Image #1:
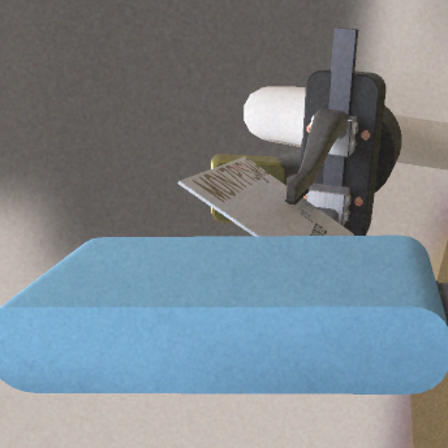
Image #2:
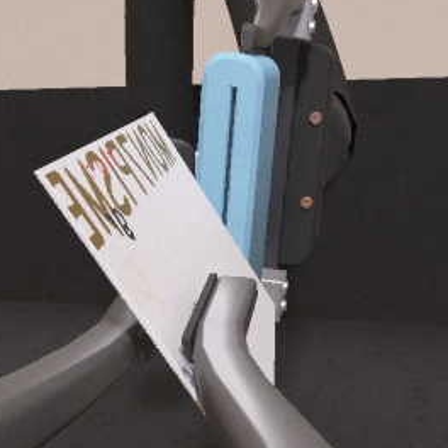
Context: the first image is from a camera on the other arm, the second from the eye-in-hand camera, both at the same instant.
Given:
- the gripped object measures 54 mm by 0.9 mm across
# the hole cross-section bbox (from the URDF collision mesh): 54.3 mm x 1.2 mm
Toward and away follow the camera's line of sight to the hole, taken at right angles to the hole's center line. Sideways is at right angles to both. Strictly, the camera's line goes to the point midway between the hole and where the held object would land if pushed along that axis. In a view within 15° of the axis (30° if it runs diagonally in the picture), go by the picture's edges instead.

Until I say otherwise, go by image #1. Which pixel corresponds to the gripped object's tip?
[264, 241]
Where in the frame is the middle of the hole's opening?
[241, 271]
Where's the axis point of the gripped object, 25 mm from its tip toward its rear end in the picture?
[278, 224]
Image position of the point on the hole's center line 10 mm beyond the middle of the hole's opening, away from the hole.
[249, 255]
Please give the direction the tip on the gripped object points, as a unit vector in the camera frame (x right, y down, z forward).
[-0.04, 0.30, -0.95]
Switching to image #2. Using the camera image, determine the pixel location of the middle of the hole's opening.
[226, 190]
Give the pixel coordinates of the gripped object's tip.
[214, 213]
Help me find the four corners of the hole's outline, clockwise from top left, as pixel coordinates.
[231, 92], [235, 93], [221, 282], [216, 281]
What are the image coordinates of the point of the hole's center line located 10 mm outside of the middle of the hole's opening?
[218, 197]
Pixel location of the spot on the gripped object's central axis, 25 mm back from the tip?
[205, 238]
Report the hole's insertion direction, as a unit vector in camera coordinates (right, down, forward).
[0.06, -0.28, 0.96]
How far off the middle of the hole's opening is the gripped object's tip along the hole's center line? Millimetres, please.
26.8 mm
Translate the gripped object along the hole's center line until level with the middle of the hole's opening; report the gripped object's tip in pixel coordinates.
[234, 194]
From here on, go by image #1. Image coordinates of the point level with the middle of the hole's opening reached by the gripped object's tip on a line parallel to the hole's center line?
[245, 281]
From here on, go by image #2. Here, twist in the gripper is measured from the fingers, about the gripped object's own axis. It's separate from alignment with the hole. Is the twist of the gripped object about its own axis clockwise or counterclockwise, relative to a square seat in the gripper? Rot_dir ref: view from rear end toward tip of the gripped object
Counterclockwise
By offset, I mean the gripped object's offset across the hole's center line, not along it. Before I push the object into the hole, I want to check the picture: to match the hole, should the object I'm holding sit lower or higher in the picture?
higher
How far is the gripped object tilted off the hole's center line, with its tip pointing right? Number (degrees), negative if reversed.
-7
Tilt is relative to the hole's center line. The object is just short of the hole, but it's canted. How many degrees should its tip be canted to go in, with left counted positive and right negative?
-7°
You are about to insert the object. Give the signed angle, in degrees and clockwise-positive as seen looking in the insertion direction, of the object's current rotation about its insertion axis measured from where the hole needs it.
-36°
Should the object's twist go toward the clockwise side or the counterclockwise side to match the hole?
clockwise
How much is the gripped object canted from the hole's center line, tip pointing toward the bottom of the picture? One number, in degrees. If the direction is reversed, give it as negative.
-1
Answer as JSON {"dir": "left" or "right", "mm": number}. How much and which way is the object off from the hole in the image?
{"dir": "right", "mm": 2.3}
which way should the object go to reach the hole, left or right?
left
